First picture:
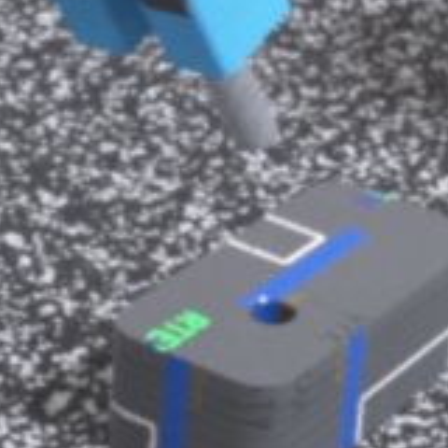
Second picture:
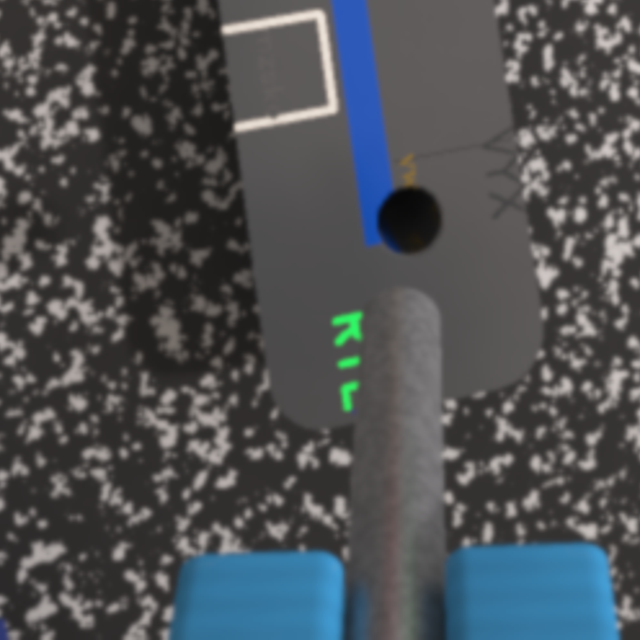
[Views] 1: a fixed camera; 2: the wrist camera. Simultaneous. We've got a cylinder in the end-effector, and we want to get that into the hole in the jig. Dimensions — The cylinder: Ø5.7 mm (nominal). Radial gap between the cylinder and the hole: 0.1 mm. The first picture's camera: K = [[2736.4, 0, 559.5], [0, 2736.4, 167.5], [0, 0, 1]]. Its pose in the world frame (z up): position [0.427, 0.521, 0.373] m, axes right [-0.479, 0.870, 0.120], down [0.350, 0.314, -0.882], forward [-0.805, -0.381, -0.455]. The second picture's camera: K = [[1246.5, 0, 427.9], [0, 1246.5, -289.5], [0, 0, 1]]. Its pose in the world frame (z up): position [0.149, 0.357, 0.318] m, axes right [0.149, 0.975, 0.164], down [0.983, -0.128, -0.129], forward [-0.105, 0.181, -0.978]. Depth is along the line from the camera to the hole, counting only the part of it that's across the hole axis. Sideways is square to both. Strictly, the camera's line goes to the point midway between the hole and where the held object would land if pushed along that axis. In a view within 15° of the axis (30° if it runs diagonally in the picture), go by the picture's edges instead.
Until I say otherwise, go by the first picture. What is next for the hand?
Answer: Swing the cylinder's rear end 23° right and 15° farther from the camera, pivoting on its tip. Move the cylinder 3 mm right and 2 mm closer to the camera. Then guide it straight in.
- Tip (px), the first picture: [258, 139]
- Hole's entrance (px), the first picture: [271, 311]
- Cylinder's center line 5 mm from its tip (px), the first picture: [243, 109]
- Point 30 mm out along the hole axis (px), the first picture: [290, 90]
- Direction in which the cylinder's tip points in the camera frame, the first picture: [0.27, 0.71, 0.66]
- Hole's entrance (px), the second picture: [409, 221]
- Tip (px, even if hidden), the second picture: [400, 312]
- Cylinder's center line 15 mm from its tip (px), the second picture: [397, 502]
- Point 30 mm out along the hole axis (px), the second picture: [476, 343]
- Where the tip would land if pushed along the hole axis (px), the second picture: [365, 227]
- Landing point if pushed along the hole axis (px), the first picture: [245, 299]
